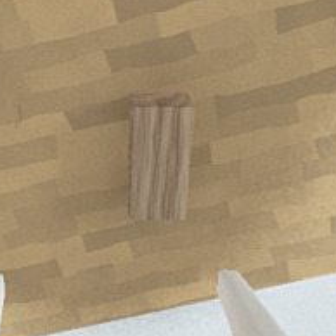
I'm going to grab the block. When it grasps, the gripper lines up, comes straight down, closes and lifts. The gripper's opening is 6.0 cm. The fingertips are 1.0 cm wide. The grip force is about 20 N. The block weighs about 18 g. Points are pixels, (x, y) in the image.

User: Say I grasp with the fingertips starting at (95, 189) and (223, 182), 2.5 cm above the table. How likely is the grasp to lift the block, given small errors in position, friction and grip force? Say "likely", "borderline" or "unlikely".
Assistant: unlikely
